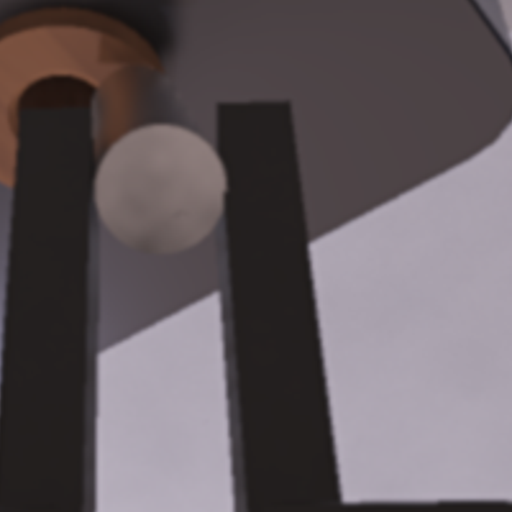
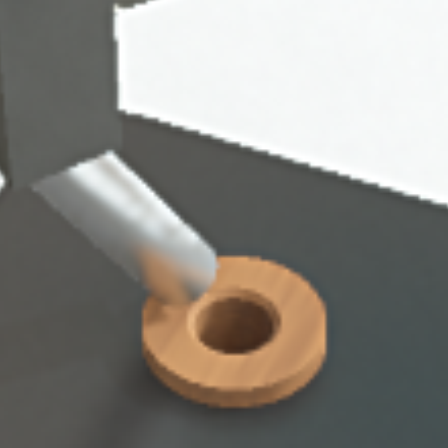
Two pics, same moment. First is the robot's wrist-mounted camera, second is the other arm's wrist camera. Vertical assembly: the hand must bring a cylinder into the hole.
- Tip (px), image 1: (136, 110)
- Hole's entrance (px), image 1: (61, 116)
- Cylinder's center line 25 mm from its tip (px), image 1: (144, 136)
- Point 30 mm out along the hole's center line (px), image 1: (54, 283)
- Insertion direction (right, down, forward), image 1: [0.03, -0.69, 0.72]
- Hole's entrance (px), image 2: (233, 320)
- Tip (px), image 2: (184, 274)
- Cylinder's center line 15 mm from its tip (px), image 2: (133, 226)
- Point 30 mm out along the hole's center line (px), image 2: (232, 168)
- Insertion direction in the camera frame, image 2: [0.10, 0.74, 0.66]
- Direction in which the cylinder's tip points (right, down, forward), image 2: [0.57, 0.48, 0.66]
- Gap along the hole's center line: 2.9 mm
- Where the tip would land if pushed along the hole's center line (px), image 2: (184, 288)
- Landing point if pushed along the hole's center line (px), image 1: (136, 95)

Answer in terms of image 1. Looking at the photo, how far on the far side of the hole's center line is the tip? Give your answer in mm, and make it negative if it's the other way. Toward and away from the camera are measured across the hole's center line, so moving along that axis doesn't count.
-3.4

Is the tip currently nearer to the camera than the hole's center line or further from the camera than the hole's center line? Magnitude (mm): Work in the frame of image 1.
3.4 mm nearer

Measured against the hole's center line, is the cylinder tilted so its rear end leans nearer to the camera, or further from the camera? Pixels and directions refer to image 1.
Nearer

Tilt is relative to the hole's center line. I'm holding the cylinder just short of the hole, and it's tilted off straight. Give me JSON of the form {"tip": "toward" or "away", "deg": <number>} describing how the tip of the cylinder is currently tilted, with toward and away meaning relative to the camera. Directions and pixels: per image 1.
{"tip": "away", "deg": 30.8}

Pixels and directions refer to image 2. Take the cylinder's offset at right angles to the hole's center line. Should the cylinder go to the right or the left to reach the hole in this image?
The right

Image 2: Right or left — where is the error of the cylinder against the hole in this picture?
Left
